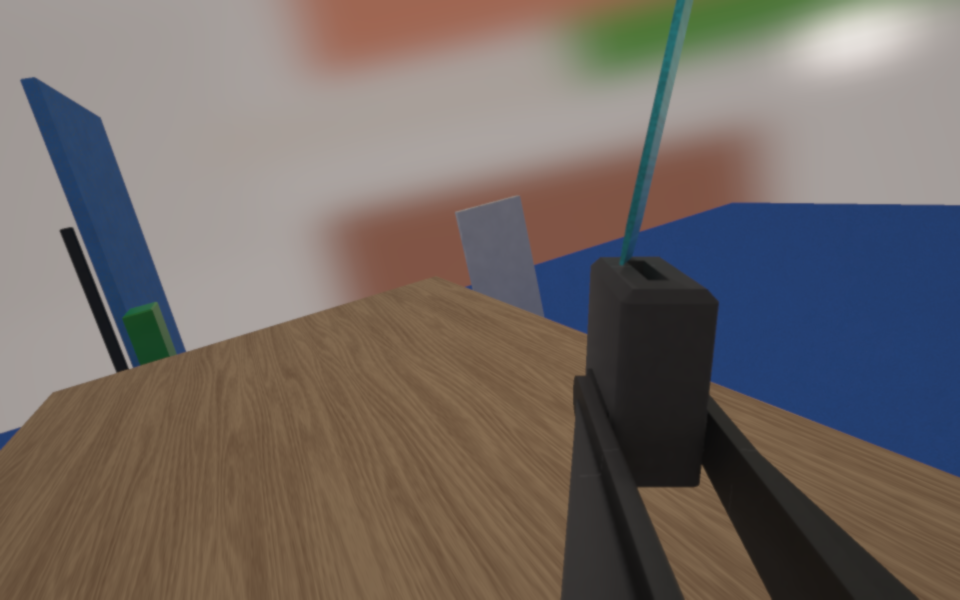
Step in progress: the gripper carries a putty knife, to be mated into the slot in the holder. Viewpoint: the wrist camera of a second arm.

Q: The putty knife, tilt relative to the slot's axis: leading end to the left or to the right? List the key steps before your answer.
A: Leading end at (626, 260)
30 mm back along its center line: (658, 117)
If it were straight, that would be at (635, 115)
The difference has a component of 23.4 px to the right
At about 5.09 px/mm, that's 23.4 / 5.09 = 4.6 mm
Its tail end leans asin(4.6 / 30) = 9° that way, so its leading end points to the left
Answer: Left
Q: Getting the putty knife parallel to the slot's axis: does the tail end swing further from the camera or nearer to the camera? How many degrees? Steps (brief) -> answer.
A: If it were straight, the putty knife would be seen about 79° from end-on
It's seen about 81° from end-on
Its tail end leans 81 - 79 = 2° further from the camera, so its leading end points nearer to the camera
Answer: Nearer, 2 deg
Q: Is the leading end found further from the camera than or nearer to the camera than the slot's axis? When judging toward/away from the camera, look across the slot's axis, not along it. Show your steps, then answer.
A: Leading end at (626, 260), slot at (645, 269)
Gap along the axis ≈ 0.9 mm
Pushed straight in, it lands at (625, 264)
Its miss has a component of 4.2 px further from the camera
Scale that way ≈ 0.98 px/mm
Offset = 4.2 / 0.98 = 4.3 mm
Answer: Further
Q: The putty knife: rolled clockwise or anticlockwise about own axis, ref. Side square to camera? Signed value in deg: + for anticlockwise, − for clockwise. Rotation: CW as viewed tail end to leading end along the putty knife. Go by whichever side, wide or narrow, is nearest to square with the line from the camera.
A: -5
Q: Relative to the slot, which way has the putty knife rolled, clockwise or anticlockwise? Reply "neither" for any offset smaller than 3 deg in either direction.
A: Clockwise
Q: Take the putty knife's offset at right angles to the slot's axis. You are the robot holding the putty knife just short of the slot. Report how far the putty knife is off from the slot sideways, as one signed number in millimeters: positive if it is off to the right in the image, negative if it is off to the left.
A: -4.2 mm
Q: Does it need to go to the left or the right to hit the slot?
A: right
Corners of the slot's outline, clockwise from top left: (624, 260), (643, 260), (670, 280), (648, 280)
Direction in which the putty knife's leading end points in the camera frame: [-0.16, 0.96, 0.25]
